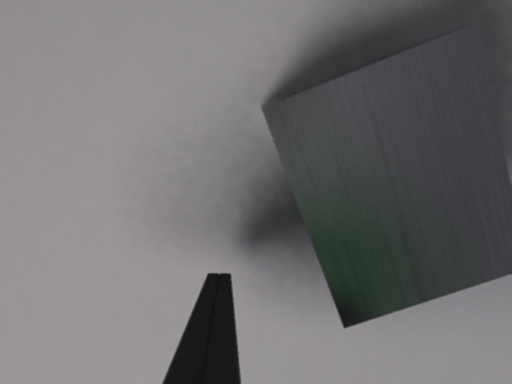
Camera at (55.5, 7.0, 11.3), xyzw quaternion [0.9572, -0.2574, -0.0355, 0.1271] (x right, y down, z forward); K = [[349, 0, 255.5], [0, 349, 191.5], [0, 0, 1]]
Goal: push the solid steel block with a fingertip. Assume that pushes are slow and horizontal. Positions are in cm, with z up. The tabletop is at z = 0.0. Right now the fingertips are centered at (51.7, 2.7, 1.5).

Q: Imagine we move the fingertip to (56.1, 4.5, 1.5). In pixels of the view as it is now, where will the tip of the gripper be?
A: (319, 166)

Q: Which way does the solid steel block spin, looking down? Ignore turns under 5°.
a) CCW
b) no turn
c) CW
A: c
